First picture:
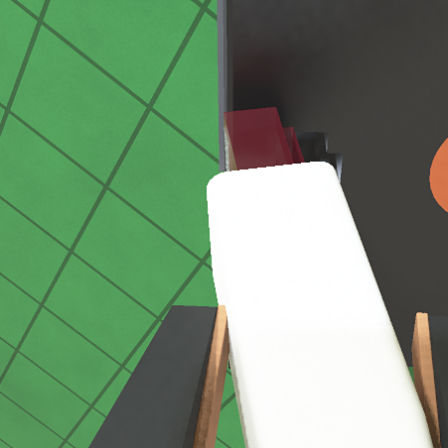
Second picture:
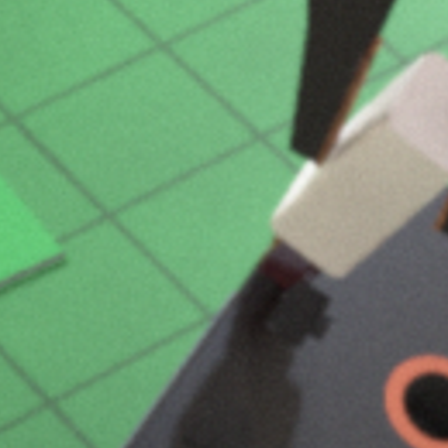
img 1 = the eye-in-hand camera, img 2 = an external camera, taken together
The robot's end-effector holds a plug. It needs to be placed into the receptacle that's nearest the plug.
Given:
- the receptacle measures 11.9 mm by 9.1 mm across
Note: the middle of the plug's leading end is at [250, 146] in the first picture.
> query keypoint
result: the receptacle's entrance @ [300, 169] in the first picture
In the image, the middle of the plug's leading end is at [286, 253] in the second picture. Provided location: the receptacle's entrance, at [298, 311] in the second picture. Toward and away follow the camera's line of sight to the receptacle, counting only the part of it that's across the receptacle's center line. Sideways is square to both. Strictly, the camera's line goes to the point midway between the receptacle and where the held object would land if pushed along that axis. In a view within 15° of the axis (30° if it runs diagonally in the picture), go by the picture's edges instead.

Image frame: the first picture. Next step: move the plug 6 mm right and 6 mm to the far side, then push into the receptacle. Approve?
No. Swing the plug's tail end 7.6 deg left and 4.2 deg to the near side, pivoting on its leading end. Turn it 2.3 deg clockwise, as seen from its tail end. Then make that move, and guide it straight in.
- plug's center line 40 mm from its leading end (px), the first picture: [316, 393]
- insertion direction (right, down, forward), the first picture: [-0.05, -0.68, 0.73]
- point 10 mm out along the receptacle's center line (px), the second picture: [320, 280]
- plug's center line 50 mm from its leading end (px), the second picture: [427, 125]
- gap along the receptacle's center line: 3 mm
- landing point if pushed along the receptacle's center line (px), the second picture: [279, 263]
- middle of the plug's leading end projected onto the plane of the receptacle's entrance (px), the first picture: [249, 132]
